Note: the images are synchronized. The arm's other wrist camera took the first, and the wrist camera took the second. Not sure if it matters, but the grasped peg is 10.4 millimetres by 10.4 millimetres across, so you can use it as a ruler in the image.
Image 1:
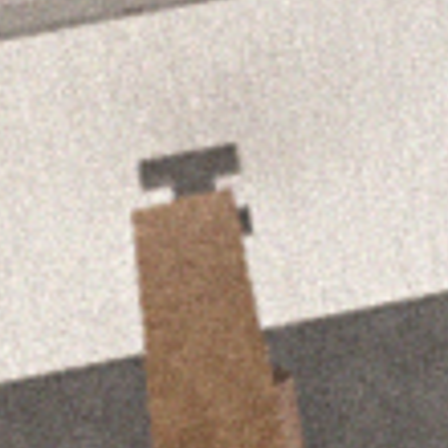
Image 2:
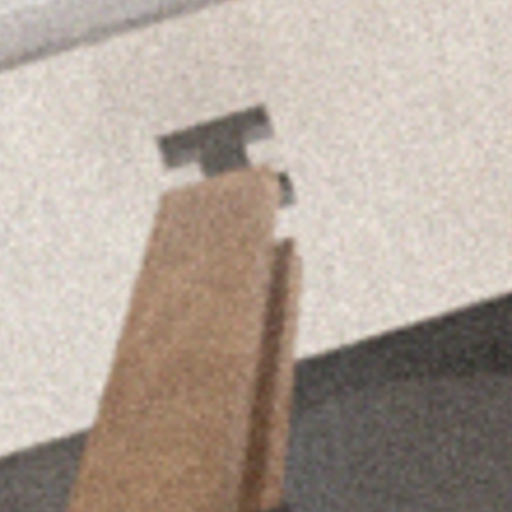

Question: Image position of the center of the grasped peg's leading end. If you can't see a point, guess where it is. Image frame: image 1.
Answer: (191,242)
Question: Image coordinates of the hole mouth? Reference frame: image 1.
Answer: (195,198)
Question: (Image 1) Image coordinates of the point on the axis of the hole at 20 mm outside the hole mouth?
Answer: (190,273)
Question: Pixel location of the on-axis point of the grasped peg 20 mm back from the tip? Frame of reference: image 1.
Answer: (206,345)
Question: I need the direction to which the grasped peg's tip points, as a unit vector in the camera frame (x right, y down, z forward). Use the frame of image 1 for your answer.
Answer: [-0.22, -0.31, 0.92]
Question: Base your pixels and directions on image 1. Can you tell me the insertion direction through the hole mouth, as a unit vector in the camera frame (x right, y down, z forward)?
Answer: [-0.13, -0.22, 0.97]
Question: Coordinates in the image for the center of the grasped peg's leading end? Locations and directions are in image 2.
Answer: (232,229)
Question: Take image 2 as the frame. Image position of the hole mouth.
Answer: (226,170)
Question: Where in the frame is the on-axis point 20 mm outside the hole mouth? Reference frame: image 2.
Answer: (234,263)
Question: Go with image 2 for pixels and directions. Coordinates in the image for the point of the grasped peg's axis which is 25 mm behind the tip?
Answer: (211,339)
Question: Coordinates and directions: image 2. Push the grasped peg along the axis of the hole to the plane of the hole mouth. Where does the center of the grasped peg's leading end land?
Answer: (227,172)
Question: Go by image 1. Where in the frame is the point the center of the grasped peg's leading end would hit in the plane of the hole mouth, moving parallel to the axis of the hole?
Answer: (194,196)
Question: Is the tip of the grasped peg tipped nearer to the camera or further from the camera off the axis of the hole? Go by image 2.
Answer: Further
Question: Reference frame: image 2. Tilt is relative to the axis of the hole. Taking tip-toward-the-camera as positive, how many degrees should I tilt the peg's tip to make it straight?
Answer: 5 degrees
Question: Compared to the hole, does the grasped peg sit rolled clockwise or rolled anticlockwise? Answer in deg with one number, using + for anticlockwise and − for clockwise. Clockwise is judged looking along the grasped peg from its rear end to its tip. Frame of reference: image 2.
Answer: 0
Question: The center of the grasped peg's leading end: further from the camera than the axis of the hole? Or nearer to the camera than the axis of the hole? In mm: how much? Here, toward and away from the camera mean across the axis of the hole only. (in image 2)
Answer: 0 mm
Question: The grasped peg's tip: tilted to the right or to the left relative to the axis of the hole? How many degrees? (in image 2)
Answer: 6° right
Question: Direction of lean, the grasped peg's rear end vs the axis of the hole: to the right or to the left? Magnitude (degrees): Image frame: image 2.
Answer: 6° left
